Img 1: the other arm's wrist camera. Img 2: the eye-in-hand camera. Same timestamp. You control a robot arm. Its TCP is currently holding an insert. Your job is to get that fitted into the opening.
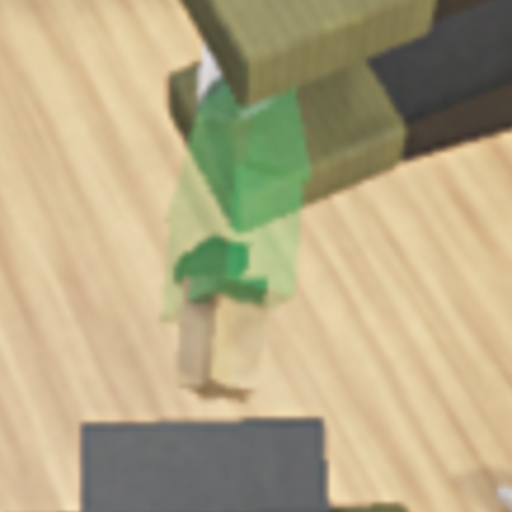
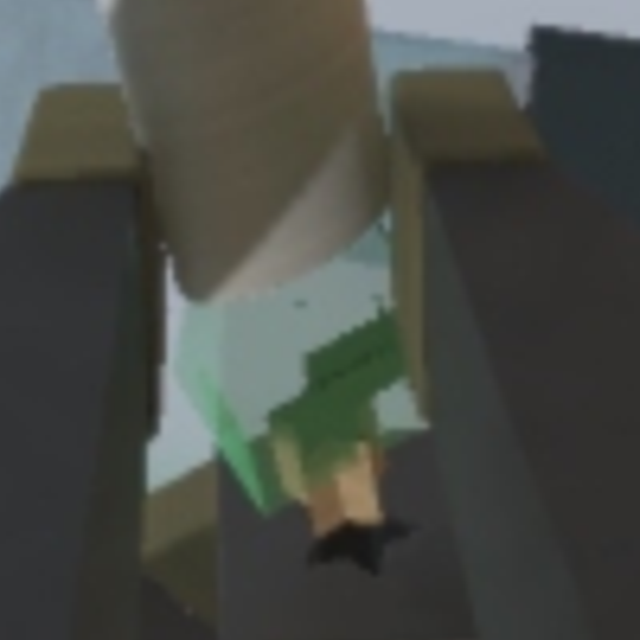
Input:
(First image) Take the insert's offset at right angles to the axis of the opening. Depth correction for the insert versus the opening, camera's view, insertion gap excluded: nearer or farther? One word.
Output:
farther

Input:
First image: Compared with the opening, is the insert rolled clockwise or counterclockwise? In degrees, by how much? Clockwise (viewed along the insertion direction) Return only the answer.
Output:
counterclockwise, 26°

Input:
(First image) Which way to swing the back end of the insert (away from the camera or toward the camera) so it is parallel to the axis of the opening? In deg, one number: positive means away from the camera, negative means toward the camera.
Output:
7

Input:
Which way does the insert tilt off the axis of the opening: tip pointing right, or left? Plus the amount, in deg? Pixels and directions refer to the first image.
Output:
left, 7°

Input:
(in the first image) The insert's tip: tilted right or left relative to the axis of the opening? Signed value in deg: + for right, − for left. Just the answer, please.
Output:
-7
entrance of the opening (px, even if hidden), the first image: (202, 463)
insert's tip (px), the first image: (218, 391)
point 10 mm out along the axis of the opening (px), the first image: (199, 375)
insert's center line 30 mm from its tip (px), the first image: (241, 128)
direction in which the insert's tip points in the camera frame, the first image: [-0.08, 0.97, -0.24]
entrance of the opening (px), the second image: (355, 531)
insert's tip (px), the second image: (339, 494)
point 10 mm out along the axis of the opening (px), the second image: (355, 455)
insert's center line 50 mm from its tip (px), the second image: (256, 94)
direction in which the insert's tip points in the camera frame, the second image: [0.12, 0.69, 0.72]
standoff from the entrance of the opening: 7.4 mm
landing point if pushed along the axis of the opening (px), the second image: (339, 549)
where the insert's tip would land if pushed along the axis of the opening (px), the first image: (221, 457)

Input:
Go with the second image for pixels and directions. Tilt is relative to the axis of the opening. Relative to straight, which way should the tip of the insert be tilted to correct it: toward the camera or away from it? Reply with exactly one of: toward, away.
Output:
toward

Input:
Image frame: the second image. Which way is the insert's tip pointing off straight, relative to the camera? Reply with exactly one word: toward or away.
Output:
away
